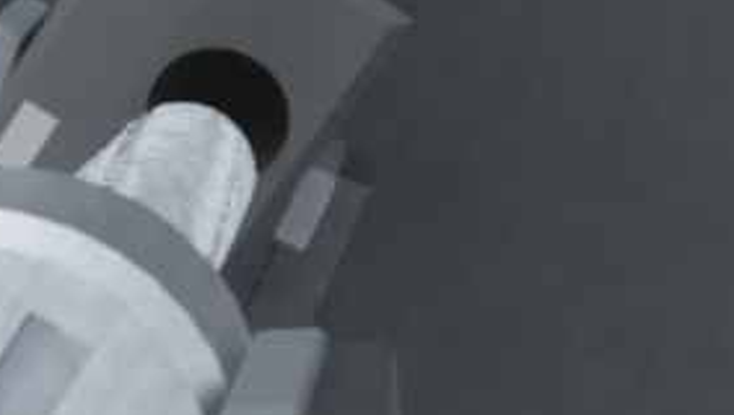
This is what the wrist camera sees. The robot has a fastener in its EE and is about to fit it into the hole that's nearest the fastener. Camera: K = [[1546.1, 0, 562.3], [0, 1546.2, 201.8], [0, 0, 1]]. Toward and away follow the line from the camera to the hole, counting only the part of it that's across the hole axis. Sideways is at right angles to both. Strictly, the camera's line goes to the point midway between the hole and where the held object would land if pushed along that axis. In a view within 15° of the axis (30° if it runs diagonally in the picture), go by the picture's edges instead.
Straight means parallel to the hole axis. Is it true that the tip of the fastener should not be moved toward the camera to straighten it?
No
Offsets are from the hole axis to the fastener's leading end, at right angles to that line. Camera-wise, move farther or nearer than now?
Nearer
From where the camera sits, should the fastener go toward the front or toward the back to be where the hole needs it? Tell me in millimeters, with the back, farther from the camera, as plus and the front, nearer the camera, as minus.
-7.4 mm
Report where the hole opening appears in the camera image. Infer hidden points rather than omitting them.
(218, 117)
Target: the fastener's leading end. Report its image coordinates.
(186, 169)
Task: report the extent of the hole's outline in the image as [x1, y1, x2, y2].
[146, 47, 289, 184]
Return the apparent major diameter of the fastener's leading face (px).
130 px
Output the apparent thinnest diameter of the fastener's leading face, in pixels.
124 px
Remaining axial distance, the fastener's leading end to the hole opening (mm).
5.5 mm
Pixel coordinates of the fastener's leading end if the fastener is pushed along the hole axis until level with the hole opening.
(192, 158)
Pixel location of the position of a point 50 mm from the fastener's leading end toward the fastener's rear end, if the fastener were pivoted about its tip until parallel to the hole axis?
(111, 302)
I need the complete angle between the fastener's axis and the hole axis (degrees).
6.8 degrees
